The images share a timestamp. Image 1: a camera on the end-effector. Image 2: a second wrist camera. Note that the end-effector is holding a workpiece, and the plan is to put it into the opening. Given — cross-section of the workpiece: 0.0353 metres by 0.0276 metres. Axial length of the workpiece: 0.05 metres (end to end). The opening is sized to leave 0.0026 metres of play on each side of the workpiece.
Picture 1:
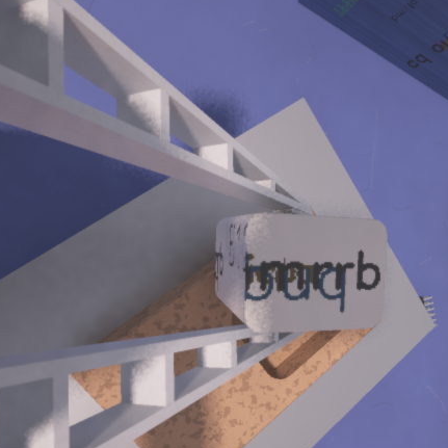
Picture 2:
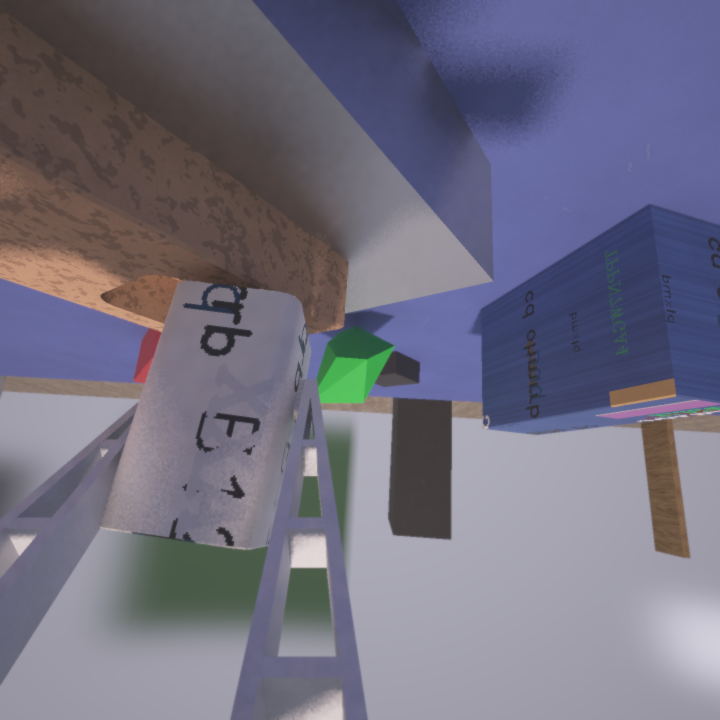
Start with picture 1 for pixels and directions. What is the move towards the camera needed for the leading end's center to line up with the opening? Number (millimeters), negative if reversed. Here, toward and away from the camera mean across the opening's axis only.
-15
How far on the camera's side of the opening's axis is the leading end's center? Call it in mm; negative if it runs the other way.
15
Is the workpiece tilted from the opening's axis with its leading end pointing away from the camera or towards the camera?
away
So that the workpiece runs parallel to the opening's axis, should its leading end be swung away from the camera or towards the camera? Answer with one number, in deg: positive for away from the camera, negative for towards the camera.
-5
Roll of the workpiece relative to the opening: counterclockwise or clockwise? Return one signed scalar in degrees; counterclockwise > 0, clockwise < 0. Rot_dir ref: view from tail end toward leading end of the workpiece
-36
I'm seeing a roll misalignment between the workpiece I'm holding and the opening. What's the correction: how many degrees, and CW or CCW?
36° CCW
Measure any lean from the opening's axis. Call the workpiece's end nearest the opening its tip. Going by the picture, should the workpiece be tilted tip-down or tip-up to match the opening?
tip-down
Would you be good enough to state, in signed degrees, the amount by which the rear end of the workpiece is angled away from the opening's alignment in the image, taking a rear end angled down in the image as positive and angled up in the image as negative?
+5°
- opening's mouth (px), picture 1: (295,316)
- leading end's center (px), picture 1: (269,261)
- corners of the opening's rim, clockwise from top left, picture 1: (223,316), (312,247), (356,316), (277,386)
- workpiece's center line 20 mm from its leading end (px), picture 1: (285,265)
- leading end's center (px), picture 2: (252,322)
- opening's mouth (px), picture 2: (193,313)
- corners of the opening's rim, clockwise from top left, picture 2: (91,298), (158,269), (286,327), (217,342)
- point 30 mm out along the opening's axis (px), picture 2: (174,420)
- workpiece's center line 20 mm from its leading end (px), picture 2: (233,399)
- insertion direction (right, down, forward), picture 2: [0.07, -0.96, 0.27]
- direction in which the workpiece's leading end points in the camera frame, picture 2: [0.14, -0.92, 0.36]
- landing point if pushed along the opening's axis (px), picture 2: (255,300)
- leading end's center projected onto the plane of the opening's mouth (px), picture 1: (263,261)
